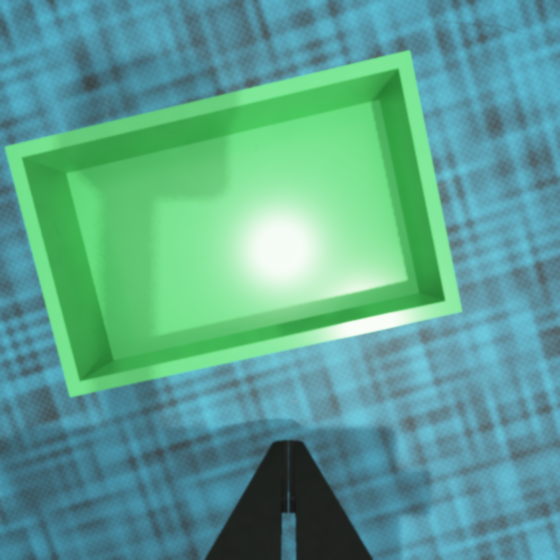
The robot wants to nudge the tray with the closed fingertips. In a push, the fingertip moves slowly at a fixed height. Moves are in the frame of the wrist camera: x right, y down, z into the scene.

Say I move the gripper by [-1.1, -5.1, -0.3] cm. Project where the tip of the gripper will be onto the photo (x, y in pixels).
[254, 293]

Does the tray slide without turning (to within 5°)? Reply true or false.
true

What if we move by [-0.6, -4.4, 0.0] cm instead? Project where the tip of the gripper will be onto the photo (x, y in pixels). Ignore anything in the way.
[270, 314]

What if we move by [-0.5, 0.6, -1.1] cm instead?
[272, 480]
